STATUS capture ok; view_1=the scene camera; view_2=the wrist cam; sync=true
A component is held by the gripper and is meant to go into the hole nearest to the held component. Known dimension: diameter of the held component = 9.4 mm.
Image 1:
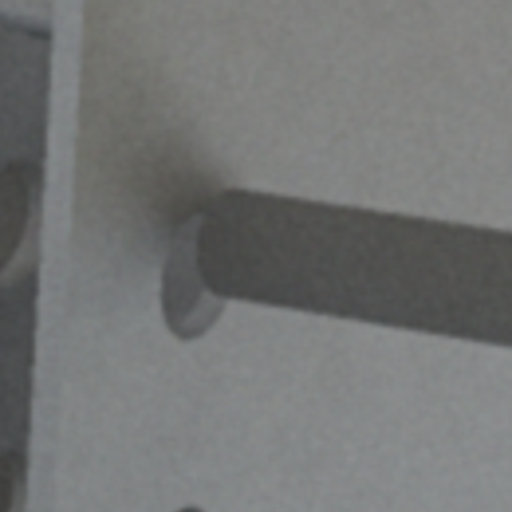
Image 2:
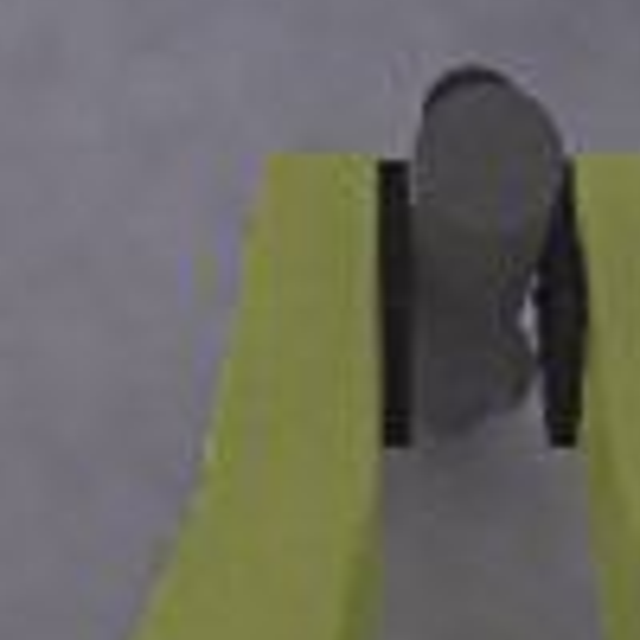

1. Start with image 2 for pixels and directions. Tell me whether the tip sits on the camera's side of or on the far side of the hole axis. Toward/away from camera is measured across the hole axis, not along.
camera's side
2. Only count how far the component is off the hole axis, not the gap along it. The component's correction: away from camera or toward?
Away from the camera.
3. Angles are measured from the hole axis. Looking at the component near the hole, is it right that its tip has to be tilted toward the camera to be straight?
Yes
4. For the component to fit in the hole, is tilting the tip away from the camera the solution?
No
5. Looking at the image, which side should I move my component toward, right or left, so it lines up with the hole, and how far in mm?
Right, 2.7 mm
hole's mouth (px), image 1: (199, 275)
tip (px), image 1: (228, 242)
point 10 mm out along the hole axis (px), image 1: (295, 302)
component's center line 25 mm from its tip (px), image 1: (475, 283)
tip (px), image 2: (450, 385)
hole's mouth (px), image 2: (481, 362)
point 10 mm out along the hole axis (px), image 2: (486, 332)
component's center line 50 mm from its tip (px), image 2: (471, 261)
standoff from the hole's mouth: 0.6 mm
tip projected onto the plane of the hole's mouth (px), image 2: (450, 386)
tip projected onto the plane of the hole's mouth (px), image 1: (223, 241)
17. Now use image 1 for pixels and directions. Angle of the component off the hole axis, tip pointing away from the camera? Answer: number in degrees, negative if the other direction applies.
2
